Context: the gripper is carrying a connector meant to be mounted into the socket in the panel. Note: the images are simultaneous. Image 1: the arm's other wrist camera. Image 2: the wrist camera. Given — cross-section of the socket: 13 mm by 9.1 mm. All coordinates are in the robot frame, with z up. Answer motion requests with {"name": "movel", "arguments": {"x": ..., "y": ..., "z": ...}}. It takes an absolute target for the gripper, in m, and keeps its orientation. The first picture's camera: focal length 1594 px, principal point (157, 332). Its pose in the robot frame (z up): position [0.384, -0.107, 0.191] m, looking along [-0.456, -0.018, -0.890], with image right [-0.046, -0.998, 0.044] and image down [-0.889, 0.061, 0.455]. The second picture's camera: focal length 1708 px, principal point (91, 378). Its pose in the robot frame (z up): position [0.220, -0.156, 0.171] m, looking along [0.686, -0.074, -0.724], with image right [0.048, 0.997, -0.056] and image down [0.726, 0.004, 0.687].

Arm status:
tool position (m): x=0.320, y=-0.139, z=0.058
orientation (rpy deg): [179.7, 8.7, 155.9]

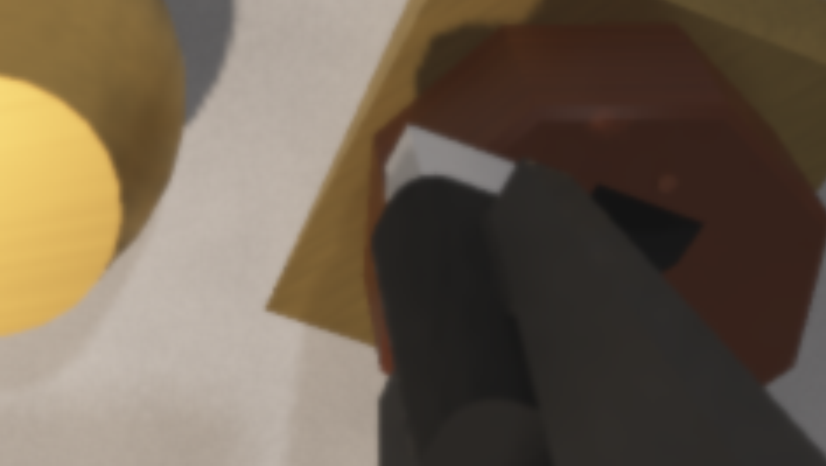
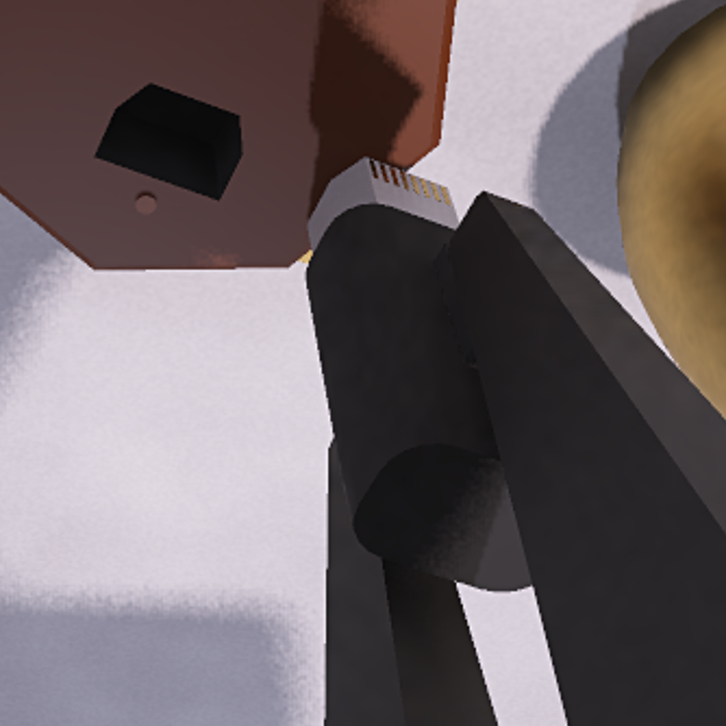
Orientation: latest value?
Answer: [179.7, 8.7, 155.9]
